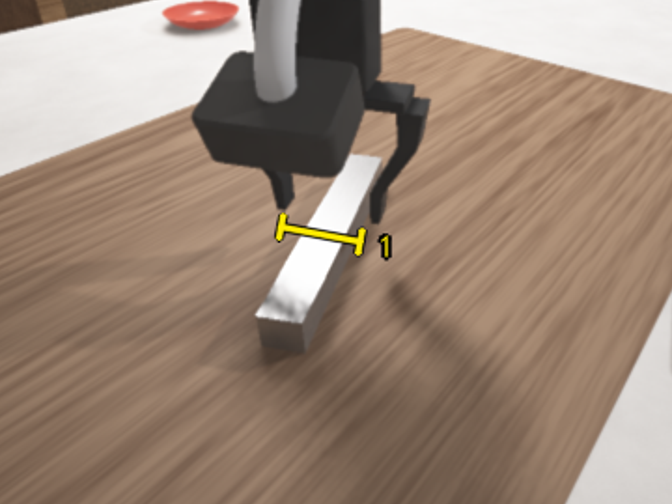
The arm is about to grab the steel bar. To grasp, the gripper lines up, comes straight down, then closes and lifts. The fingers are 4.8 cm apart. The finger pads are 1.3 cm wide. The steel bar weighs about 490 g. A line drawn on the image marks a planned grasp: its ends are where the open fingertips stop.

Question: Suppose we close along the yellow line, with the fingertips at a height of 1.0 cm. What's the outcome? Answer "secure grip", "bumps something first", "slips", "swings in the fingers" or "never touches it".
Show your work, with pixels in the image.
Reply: Open fingertips: [281, 227] and [360, 241]
Way in: clear.
The fingers overlap it by 1.0 cm from their tips.
Width at the pads: 2.1 cm
Once gripped, the pads press on it head-on.
Weight: about 490 g
Center of mass: [332, 235], 0.1 cm horizontally from the middle of where it's gripped
The pads can hold that.
Answer: secure grip
